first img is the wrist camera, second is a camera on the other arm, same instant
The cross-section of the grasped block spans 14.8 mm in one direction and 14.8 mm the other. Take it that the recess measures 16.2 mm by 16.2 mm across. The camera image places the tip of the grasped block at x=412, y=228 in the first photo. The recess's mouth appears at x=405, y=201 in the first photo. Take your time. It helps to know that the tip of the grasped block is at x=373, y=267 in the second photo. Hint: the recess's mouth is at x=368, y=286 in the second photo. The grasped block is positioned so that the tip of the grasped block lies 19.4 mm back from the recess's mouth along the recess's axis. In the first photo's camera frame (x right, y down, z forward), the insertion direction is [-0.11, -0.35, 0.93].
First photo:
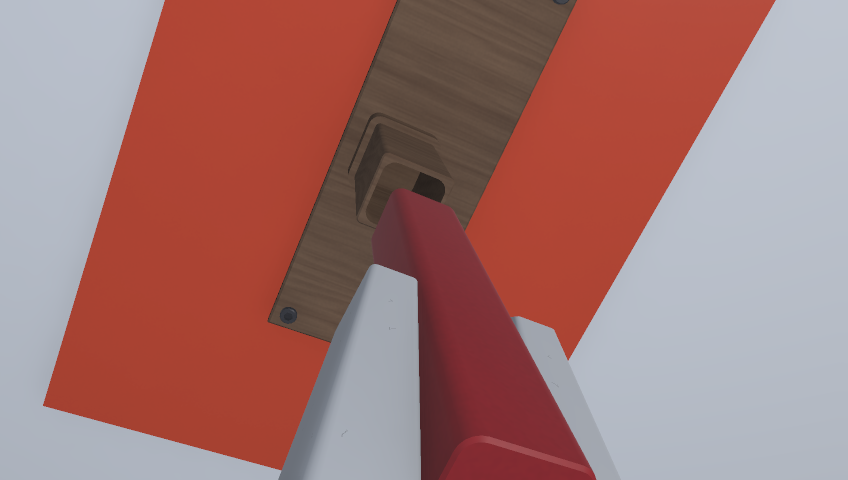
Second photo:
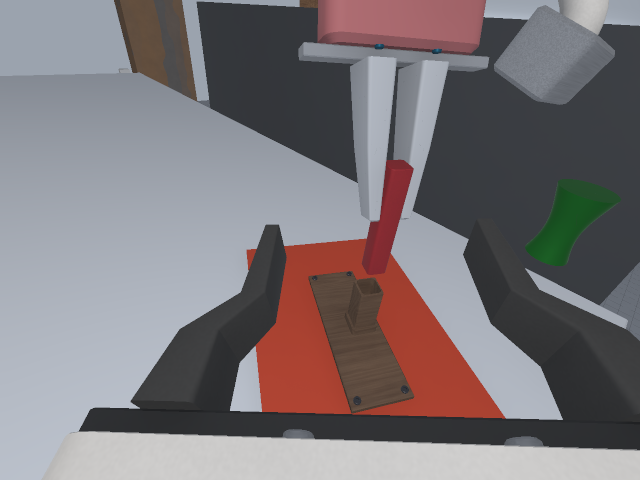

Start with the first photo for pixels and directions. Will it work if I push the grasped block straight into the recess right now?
Yes. It's lined up and straight, so slide it straight in.
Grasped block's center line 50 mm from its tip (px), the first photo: x=449, y=344
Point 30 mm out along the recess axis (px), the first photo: x=418, y=246
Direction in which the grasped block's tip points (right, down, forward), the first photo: [-0.12, -0.35, 0.93]
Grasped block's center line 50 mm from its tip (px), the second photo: x=386, y=211
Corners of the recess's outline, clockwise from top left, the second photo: x=355, y=280, x=374, y=278, x=382, y=292, x=362, y=295
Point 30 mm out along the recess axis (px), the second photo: x=375, y=257
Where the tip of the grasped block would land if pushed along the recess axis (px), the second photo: x=368, y=286
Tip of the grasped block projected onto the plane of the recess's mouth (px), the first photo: x=405, y=201
